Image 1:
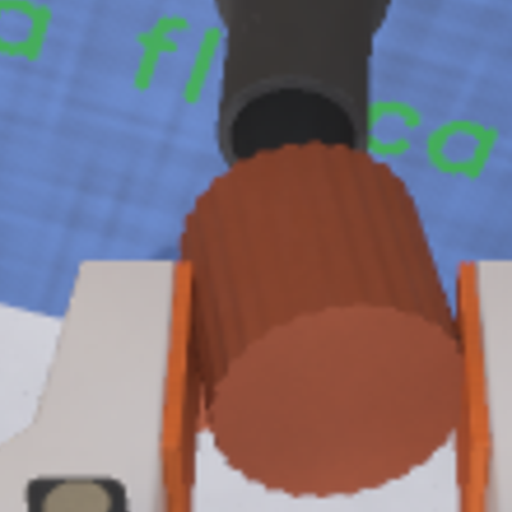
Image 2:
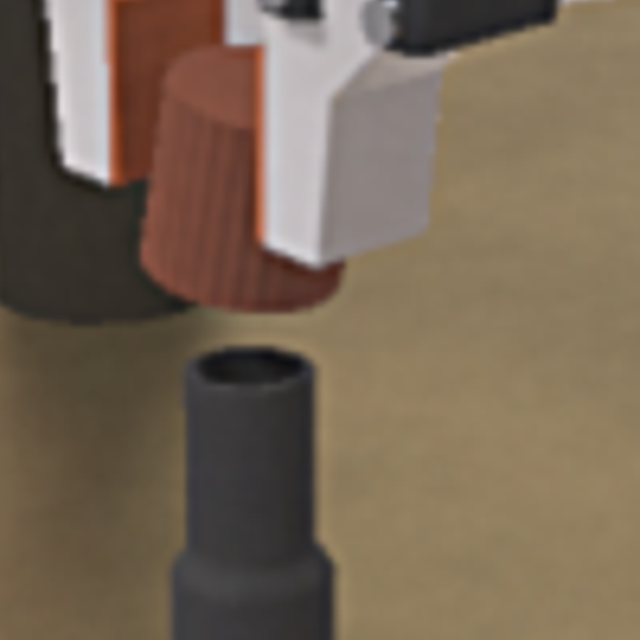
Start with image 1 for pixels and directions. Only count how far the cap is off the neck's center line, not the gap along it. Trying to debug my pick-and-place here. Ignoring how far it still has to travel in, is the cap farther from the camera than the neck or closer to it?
Farther
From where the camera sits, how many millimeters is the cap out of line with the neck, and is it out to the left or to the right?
1.0 mm, to the right
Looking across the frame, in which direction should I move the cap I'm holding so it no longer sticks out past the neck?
To the left.
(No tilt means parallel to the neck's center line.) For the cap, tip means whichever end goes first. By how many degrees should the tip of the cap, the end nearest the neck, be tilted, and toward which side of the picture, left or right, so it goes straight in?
11° to the right
